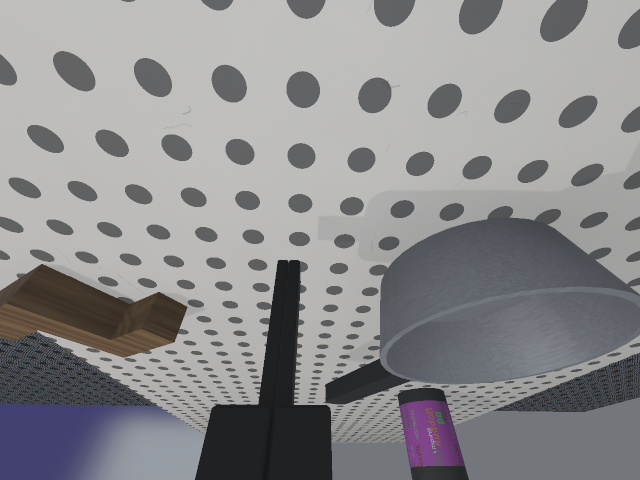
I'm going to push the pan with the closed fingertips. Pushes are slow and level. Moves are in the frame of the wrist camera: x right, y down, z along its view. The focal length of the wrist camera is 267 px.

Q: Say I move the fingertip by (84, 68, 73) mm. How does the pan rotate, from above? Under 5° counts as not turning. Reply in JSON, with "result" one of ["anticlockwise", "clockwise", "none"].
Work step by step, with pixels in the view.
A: The push goes from (289, 270) to (417, 352).
In the view, it goes mostly right.
The center of mass is at (464, 308). Projected to the push's height, it's at (471, 324).
The push's line passes below the center of mass.
Pushing right, below the center of mass, turns it counterclockwise.
Answer: {"result": "anticlockwise"}
